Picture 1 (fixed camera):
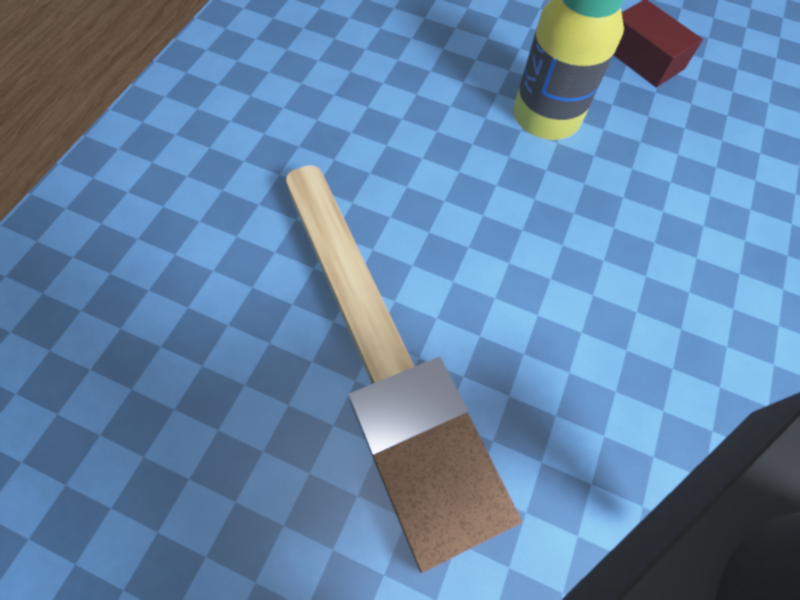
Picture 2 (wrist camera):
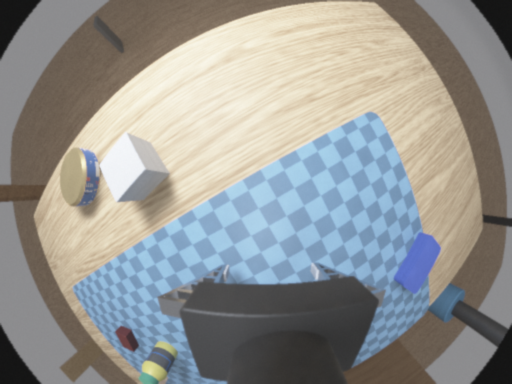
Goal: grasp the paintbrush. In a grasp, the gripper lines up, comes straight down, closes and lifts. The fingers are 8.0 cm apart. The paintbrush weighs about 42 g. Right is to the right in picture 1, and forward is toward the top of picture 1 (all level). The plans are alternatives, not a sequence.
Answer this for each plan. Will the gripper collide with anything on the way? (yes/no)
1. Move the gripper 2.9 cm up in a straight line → no
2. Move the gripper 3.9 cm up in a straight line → no
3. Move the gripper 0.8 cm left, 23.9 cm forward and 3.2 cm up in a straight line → yes
